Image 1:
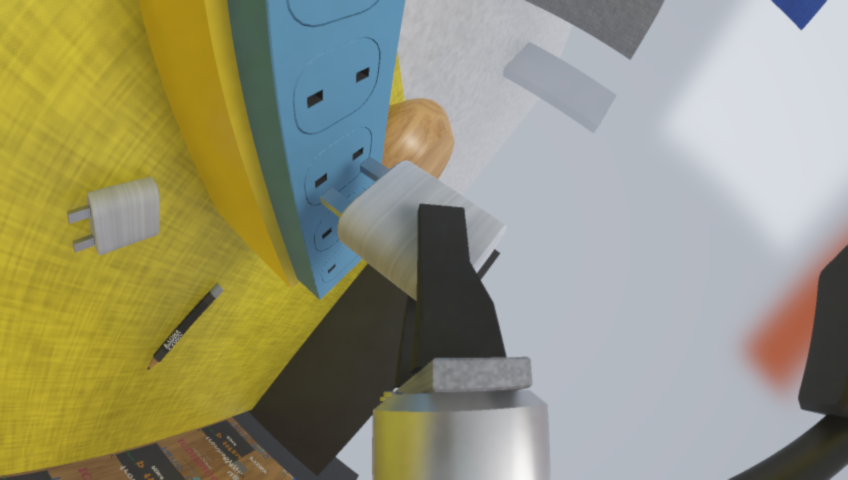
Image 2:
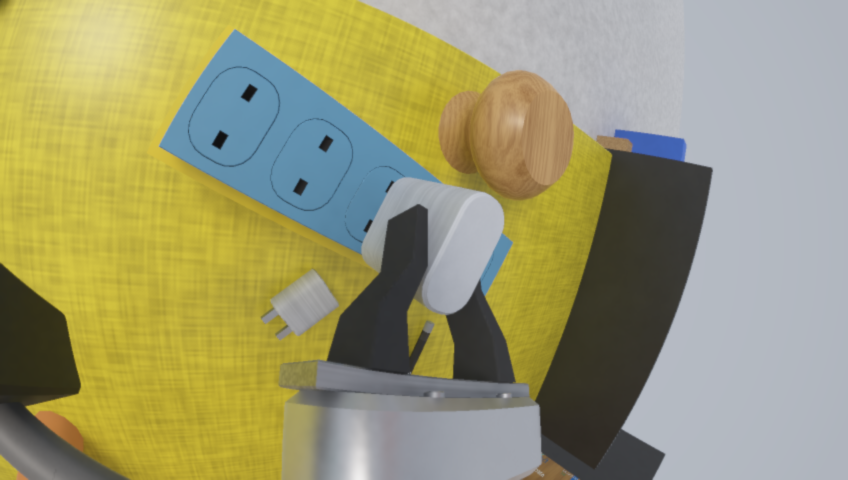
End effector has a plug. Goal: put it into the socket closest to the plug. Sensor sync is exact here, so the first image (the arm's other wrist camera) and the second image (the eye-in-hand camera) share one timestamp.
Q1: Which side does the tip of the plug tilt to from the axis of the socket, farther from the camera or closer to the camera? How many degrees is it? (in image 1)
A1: farther, 2°
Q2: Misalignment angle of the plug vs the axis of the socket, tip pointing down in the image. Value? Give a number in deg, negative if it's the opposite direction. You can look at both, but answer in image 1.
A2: 1
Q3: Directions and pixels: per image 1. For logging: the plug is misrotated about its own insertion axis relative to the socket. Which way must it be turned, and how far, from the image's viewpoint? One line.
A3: clockwise 3 degrees
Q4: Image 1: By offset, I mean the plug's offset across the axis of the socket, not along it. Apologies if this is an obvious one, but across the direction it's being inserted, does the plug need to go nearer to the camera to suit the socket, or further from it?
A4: further
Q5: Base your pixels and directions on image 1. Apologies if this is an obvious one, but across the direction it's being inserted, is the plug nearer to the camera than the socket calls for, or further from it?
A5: nearer
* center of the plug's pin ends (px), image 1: (345, 178)
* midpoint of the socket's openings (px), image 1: (340, 166)
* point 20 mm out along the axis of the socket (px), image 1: (374, 191)
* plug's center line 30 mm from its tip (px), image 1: (402, 219)
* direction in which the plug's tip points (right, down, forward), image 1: [-0.79, -0.57, 0.23]
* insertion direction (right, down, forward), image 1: [-0.78, -0.59, 0.19]
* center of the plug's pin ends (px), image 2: (378, 216)
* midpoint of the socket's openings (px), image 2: (380, 207)
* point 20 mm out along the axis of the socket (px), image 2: (402, 215)
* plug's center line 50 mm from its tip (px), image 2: (443, 245)
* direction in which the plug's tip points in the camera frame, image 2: [-0.56, -0.25, 0.79]
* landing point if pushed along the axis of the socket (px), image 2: (370, 213)
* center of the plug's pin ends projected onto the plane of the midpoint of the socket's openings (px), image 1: (331, 167)
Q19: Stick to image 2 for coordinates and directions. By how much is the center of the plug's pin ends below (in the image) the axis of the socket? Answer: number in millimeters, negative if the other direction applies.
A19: 4.6
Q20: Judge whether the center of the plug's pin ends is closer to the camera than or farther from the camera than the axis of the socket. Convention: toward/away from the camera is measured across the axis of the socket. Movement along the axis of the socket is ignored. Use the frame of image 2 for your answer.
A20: closer
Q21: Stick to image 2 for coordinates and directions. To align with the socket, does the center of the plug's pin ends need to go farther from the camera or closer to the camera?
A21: farther
